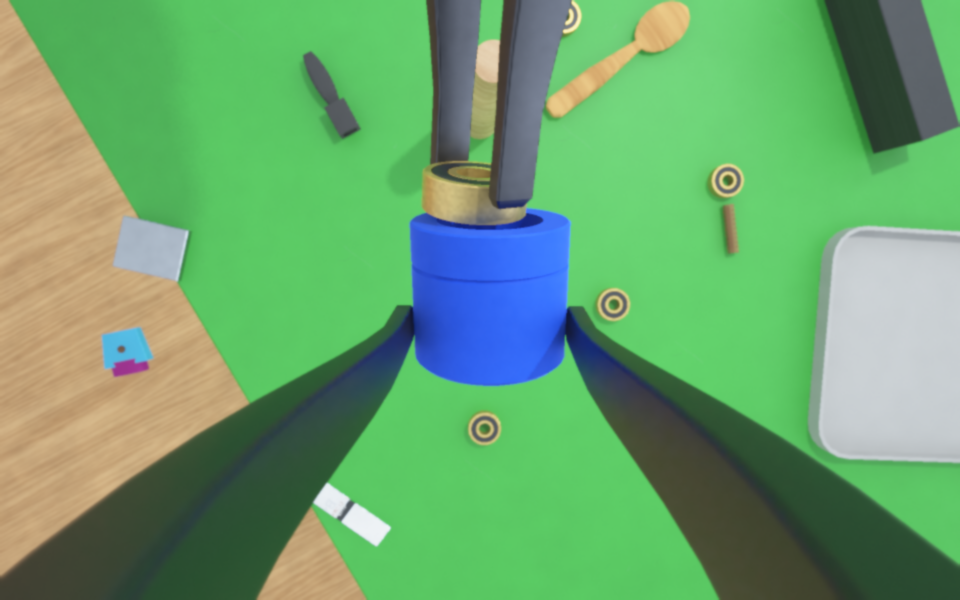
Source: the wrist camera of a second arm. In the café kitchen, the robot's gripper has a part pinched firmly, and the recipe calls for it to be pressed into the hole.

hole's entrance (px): (489, 219)
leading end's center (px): (473, 208)
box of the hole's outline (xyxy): [436, 210, 543, 230]
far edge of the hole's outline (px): (489, 210)
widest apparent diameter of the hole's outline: 107 px
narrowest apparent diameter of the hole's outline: 20 px
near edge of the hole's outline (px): (490, 230)
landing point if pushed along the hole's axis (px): (473, 218)
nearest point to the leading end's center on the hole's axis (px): (489, 208)

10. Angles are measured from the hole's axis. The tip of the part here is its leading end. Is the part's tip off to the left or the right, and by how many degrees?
The left, 5°

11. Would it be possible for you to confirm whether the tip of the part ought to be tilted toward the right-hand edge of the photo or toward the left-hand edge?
It ought to be tilted toward the right-hand edge.

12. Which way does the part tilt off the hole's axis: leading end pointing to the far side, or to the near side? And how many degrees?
7 degrees to the far side
